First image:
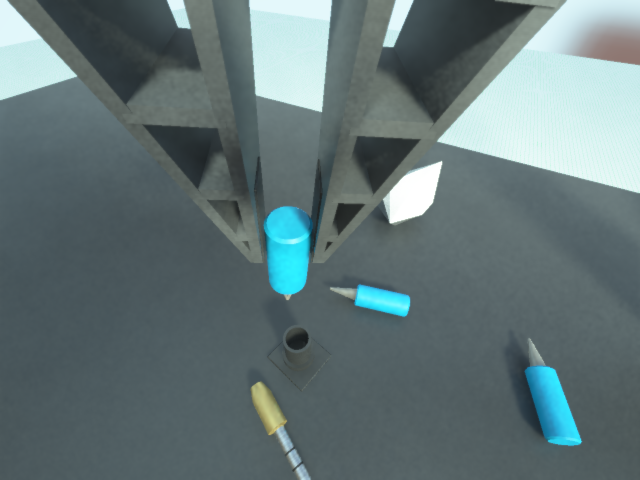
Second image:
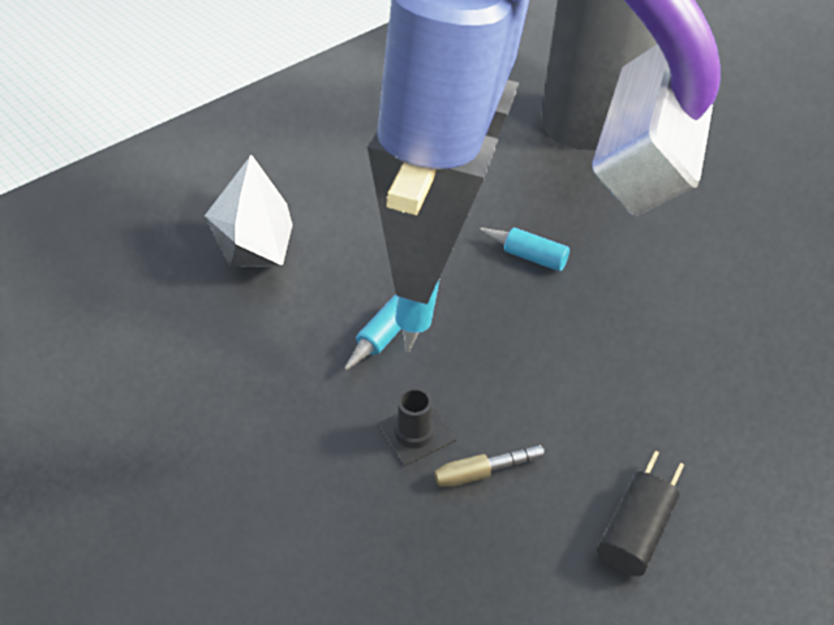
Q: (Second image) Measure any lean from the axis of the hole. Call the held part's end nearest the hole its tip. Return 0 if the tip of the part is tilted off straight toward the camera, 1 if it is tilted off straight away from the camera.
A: 0

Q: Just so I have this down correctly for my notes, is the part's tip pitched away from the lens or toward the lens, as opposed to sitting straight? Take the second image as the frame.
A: Toward

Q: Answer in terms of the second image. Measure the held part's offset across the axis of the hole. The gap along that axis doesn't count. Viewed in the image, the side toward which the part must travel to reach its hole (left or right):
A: Right

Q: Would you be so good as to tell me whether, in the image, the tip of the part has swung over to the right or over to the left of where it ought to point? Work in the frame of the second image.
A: It has swung 6.4° over to the left.

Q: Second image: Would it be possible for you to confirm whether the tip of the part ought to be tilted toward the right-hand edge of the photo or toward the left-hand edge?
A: It ought to be tilted toward the right-hand edge.

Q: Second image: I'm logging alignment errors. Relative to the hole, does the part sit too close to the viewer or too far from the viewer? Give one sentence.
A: It sits too close to the viewer.

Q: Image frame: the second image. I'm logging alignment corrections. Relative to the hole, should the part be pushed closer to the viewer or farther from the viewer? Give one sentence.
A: It should be pushed farther from the viewer.

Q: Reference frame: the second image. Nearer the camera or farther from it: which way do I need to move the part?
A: Farther from it.
